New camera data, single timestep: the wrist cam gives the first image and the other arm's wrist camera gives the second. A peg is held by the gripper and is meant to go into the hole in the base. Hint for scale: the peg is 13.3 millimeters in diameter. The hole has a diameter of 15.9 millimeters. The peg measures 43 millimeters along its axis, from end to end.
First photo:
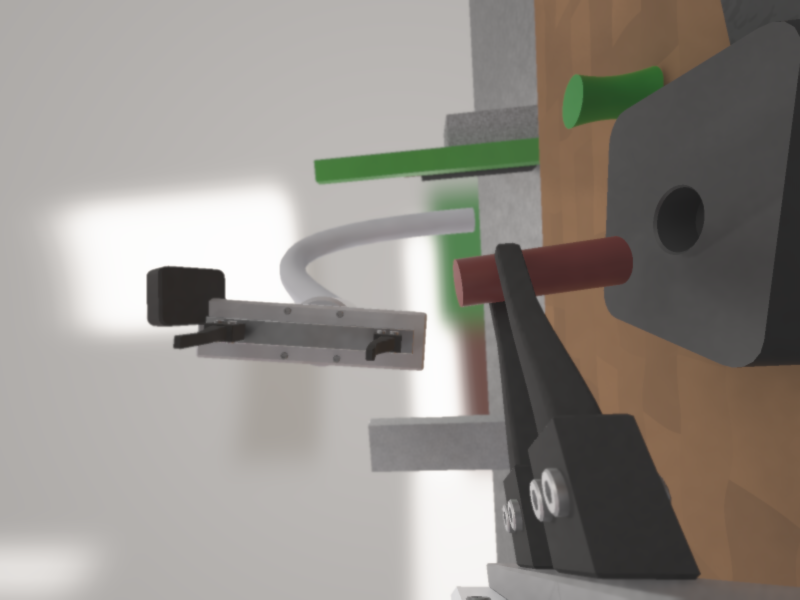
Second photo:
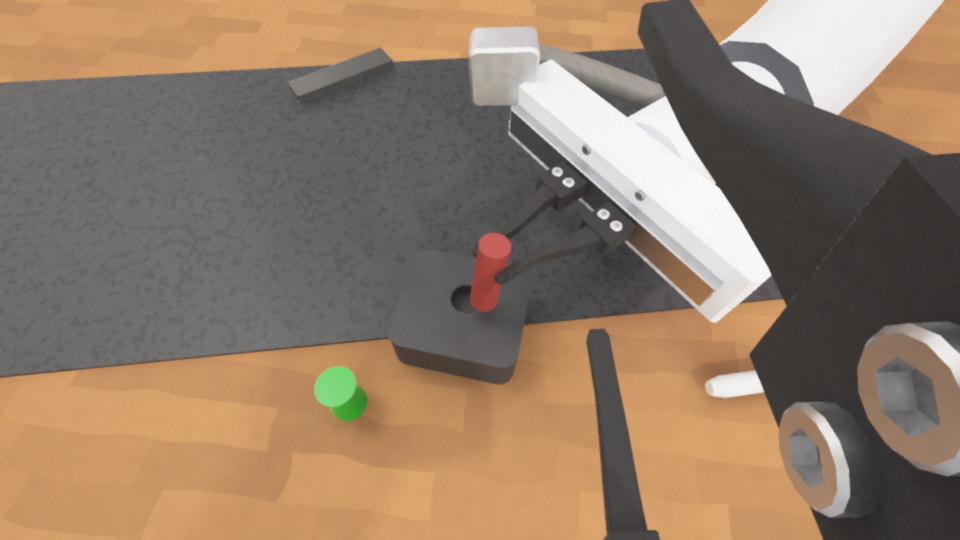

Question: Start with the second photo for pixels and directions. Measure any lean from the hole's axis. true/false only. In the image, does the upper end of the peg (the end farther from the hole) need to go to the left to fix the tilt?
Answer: true

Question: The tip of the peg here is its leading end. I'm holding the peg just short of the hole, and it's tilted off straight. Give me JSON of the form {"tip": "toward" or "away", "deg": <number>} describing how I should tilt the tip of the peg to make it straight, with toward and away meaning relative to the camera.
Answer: {"tip": "away", "deg": 3}

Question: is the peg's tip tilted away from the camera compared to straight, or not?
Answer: no

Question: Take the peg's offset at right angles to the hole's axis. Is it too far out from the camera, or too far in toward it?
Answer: Too far in toward the camera, 6.6 mm.

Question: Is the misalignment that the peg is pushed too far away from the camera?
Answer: No

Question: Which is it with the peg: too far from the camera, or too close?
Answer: Too close to the camera, 6.6 mm.

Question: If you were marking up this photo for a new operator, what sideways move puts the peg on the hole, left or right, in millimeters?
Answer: Left, 8.4 mm
